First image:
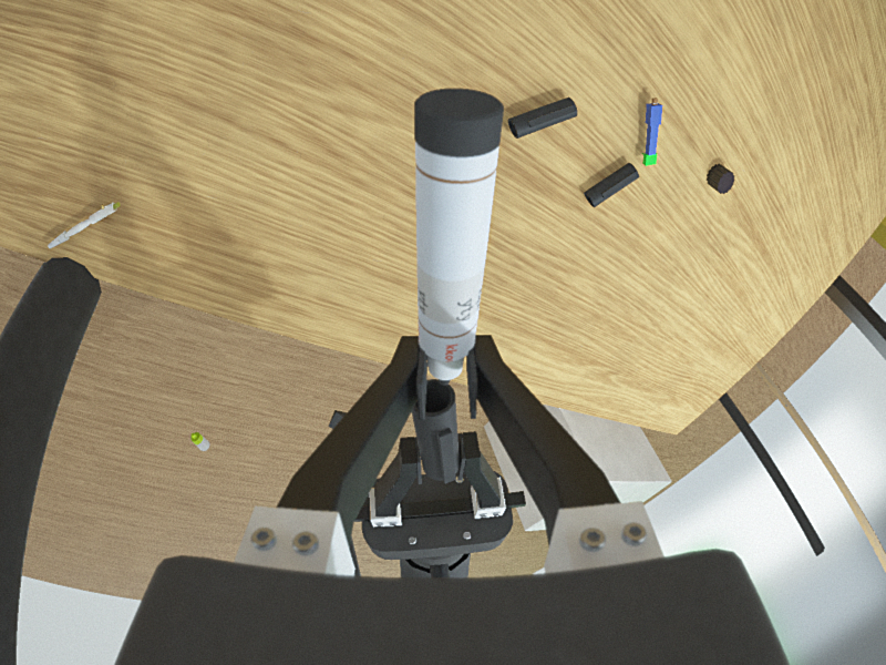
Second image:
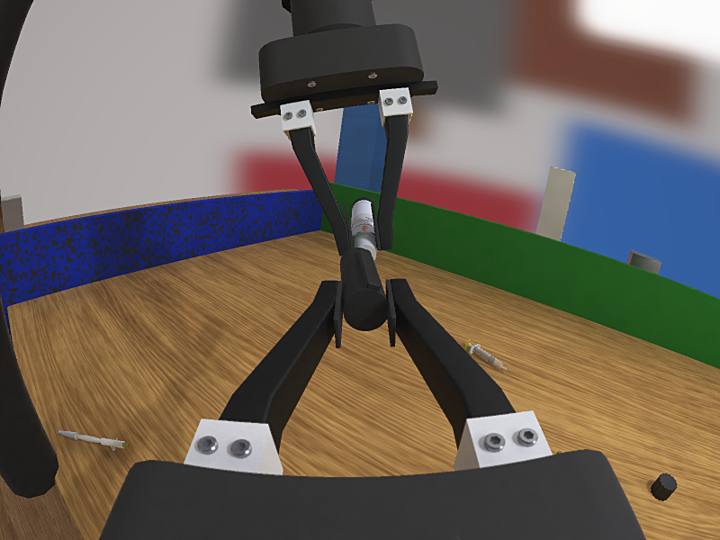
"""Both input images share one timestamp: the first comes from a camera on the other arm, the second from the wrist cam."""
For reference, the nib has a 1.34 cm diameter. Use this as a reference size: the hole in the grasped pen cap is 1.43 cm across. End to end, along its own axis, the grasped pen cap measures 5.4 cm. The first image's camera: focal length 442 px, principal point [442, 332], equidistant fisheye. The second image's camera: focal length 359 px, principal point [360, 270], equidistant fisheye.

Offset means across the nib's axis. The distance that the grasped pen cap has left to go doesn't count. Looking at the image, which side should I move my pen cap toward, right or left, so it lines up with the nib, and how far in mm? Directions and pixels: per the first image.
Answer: Right, 4.2 mm
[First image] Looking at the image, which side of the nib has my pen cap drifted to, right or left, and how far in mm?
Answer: Left, 4.2 mm
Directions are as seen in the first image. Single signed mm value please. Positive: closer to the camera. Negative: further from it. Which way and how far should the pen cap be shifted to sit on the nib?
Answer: -3.1
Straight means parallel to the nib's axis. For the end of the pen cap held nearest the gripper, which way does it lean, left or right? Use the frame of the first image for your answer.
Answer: right
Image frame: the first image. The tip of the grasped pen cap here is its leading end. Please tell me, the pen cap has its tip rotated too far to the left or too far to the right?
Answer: Too far to the left.
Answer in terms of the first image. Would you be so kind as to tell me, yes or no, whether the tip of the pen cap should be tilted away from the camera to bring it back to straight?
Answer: No
